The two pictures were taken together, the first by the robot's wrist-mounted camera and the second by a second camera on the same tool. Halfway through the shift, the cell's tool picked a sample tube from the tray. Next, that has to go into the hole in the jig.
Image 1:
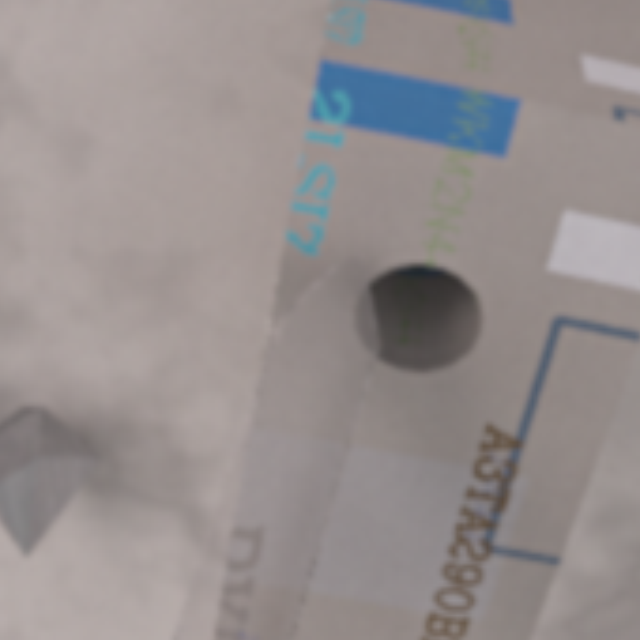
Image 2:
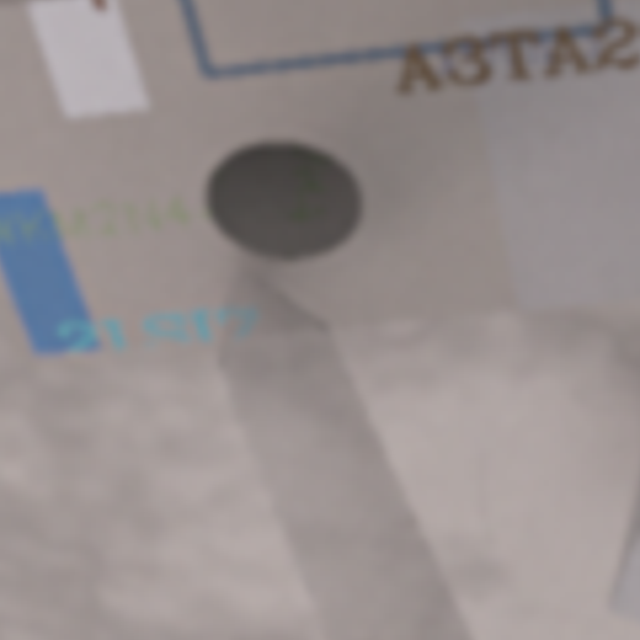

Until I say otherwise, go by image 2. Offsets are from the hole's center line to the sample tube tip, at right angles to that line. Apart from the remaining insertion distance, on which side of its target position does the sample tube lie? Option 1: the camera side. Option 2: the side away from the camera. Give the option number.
2
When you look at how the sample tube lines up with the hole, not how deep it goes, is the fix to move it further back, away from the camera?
No
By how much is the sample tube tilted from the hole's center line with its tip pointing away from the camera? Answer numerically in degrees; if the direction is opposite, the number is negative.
-0.1
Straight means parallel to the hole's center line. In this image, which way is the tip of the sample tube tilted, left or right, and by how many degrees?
Left, 23.0 degrees
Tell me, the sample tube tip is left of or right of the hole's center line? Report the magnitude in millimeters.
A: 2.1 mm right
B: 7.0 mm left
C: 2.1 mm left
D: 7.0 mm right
C
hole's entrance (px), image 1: [419, 319]
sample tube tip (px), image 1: [352, 265]
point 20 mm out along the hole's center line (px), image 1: [414, 455]
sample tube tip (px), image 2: [243, 282]
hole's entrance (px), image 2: [284, 201]
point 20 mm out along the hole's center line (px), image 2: [257, 408]
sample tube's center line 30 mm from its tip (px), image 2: [382, 602]
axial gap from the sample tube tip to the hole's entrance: 0.6 mm
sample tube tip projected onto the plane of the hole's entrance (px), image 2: [244, 277]
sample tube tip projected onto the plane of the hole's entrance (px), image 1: [352, 261]
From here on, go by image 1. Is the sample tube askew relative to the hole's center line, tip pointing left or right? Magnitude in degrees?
right, 10.2°
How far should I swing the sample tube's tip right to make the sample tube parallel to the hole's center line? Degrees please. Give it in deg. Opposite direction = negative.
-10.2
